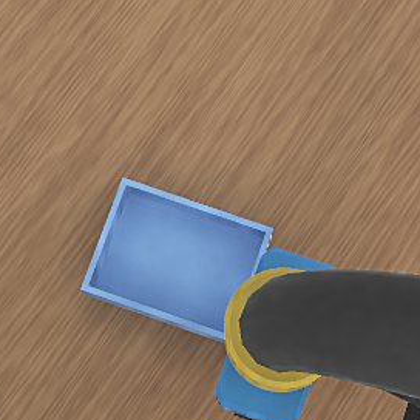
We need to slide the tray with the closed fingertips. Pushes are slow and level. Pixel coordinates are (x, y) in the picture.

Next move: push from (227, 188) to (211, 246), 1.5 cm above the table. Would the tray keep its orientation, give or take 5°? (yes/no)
no
